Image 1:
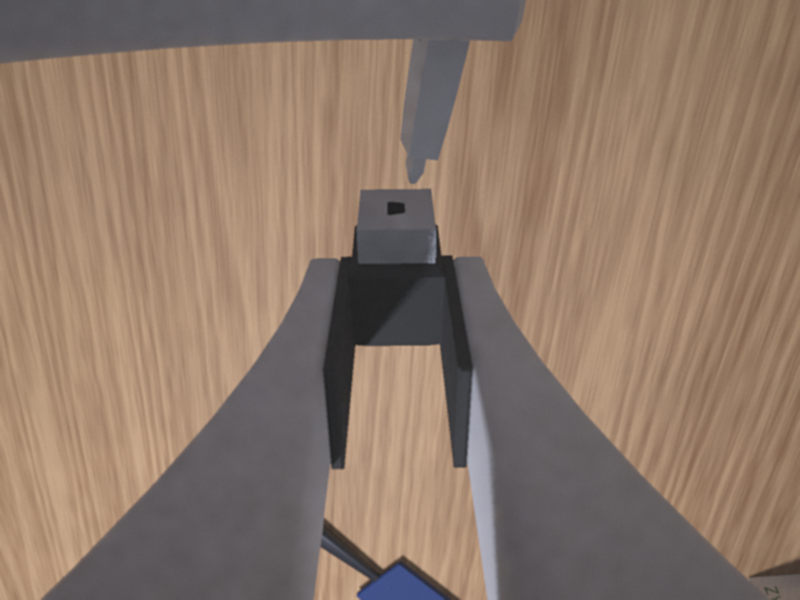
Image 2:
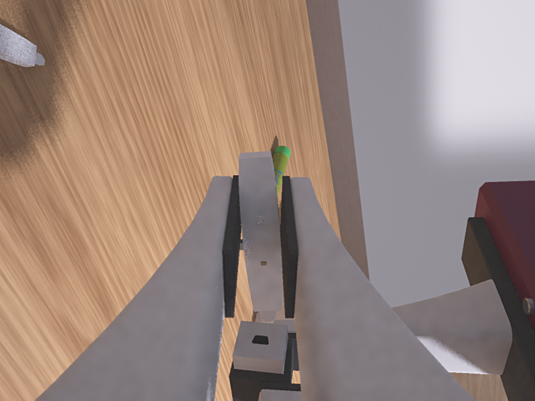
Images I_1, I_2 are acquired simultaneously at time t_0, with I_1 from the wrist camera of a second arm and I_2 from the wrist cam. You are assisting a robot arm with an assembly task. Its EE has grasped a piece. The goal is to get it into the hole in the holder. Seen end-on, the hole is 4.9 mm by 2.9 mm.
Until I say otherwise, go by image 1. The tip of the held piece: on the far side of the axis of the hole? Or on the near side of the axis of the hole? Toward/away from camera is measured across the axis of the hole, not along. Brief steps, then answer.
Image 1: tip at x=412, y=181, hole at x=396, y=208
Image 2: tip at x=269, y=320, hole at x=260, y=339
Let g be the gap along the axis, d the offset away from image 1's camera, and s the offset to the right in image 1
s ≈ 2.6 mm
In image 1 it looks 4.1 mm out along the axis: 0.89 g + 0.46 d - 0.01 s = 4.1
In image 2 it looks 2.8 mm across the axis (right is positive): -0.97 d + 0.24 s = 2.8
Solving: g = 5.8 mm, d = -2.2 mm
So: Near side
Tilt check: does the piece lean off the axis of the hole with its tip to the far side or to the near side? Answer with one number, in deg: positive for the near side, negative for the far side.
3
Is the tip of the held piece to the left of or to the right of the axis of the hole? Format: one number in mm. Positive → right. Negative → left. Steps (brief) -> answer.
Tip at x=412, y=181, hole at x=396, y=208
Gap along the axis ≈ 5.8 mm
Pushed straight in, it lands at x=412, y=214
Its miss has a component of 16.0 px right
Scale that way ≈ 6.08 px/mm
Offset = 16.0 / 6.08 = 2.6 mm
So: 2.6
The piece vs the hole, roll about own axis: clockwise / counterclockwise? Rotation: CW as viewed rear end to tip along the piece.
Counterclockwise
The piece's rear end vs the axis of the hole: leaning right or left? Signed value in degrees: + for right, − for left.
10
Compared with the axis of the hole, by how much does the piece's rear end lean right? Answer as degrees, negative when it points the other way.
10
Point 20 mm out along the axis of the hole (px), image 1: x=394, y=86
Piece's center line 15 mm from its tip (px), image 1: x=431, y=85
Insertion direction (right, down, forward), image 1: [0.01, 0.81, 0.58]
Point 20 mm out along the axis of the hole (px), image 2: x=256, y=292
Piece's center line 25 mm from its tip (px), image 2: x=262, y=245
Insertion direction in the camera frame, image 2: [0.05, 0.82, 0.57]
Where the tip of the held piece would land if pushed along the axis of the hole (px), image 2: x=269, y=333
